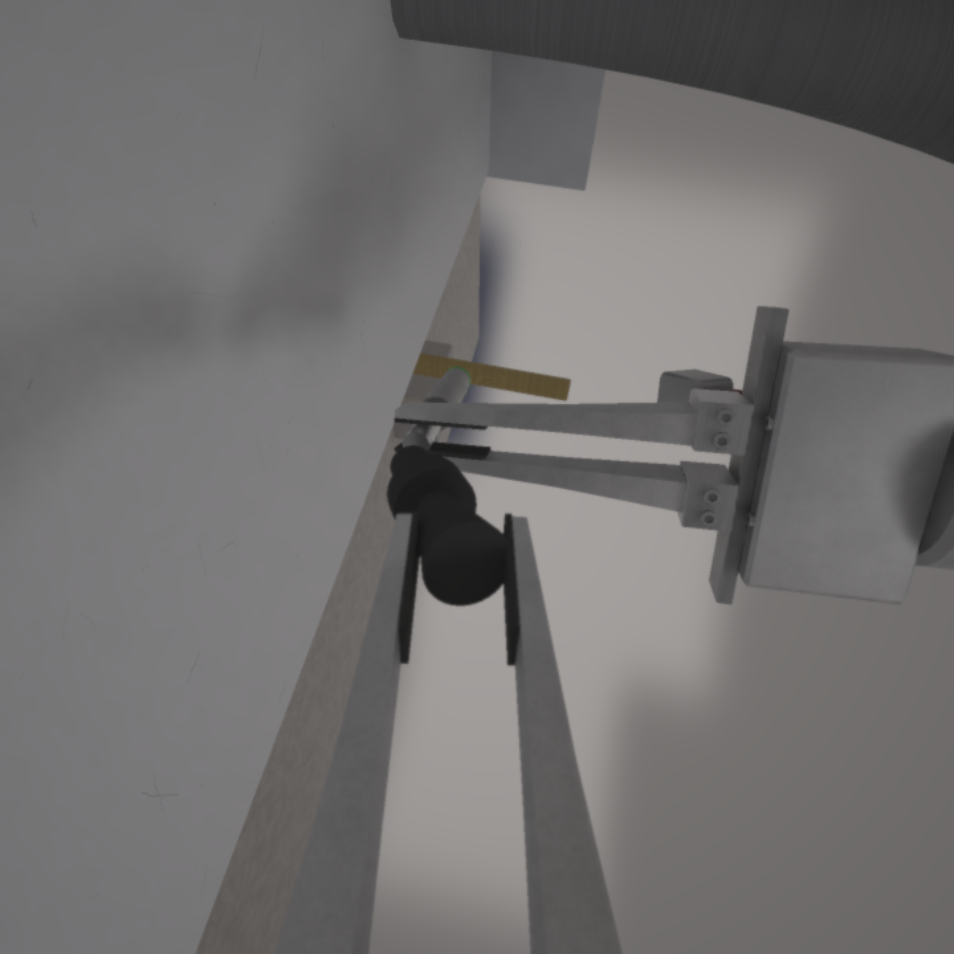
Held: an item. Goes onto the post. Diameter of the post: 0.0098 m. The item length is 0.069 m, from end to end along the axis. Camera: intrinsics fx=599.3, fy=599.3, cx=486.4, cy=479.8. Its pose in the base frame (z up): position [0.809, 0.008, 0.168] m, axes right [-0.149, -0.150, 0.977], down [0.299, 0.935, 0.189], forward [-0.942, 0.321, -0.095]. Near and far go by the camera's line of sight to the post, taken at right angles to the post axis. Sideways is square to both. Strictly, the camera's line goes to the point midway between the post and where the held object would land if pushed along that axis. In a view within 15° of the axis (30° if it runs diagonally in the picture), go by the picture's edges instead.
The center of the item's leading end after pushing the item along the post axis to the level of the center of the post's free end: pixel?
(420, 449)

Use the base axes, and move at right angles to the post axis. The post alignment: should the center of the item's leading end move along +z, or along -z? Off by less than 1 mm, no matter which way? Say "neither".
-z

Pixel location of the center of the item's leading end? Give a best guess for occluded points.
(411, 465)

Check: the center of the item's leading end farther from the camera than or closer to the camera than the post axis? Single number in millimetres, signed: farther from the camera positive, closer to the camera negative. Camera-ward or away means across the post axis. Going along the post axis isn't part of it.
0.6

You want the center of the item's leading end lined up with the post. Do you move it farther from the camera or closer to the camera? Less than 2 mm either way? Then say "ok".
ok

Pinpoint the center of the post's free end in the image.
(415, 445)

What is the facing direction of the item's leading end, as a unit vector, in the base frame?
[-0.90, 0.00, -0.44]

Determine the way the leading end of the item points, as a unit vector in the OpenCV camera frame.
[-0.30, -0.35, 0.89]

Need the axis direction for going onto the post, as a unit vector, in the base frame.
[-1.00, 0.00, -0.10]

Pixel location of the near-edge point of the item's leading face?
(421, 447)

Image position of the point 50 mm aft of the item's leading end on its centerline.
(447, 529)

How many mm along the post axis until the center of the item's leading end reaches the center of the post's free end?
19.3 mm

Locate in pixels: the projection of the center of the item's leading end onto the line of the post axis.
(406, 460)

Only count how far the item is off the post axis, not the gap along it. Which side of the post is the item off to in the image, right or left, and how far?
Right, 2.4 mm

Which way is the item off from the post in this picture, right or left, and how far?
Right, 2.4 mm

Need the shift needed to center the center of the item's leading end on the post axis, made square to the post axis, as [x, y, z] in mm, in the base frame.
[0.2, -1.5, -2.0]

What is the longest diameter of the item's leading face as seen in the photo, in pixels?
43 px

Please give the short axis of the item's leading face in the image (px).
40 px
